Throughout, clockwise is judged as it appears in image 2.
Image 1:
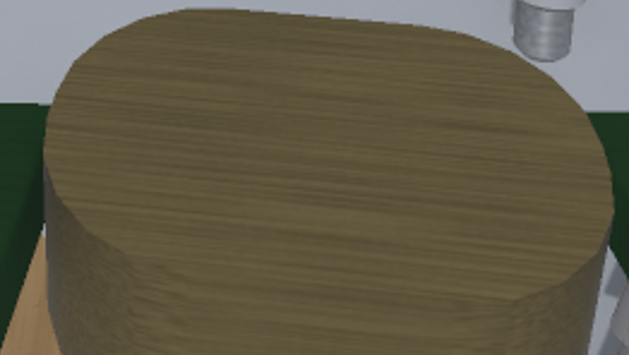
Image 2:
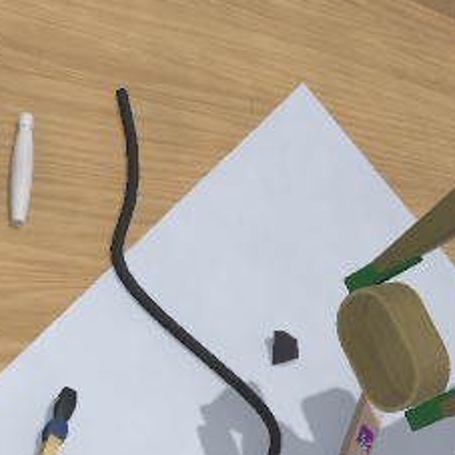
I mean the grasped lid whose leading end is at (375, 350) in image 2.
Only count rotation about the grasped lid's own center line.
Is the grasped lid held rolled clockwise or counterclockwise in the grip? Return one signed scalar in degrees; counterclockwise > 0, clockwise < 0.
+4
